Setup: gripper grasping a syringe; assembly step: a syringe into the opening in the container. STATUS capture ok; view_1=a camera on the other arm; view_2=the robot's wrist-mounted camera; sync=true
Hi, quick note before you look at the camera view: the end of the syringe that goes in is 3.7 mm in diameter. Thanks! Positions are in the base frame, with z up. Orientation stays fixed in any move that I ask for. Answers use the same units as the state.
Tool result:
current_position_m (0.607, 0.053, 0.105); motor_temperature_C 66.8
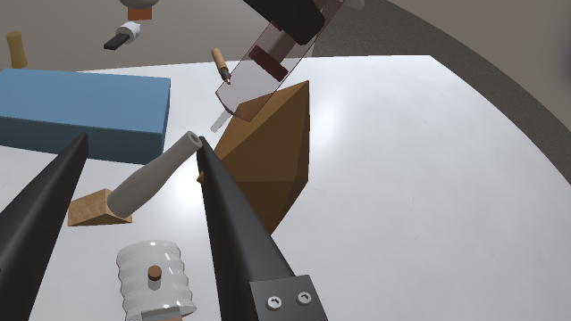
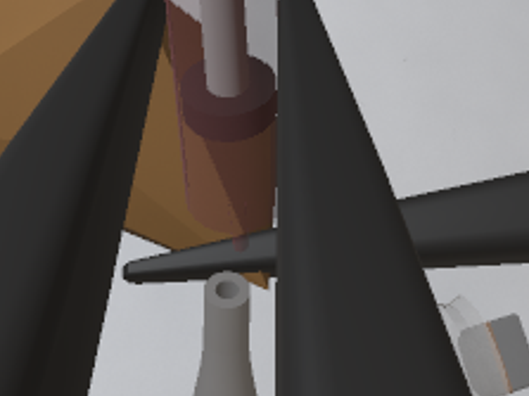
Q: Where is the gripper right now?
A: (0.607, 0.053, 0.105)
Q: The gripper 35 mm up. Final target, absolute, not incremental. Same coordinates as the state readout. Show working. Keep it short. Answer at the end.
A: Now at (0.607, 0.053, 0.105)
Move by (0.000, 0.000, 0.035)
x: 0.607 + 0.000 = 0.607
y: 0.053 + 0.000 = 0.053
z: 0.105 + 0.035 = 0.140
Answer: (0.607, 0.053, 0.140)
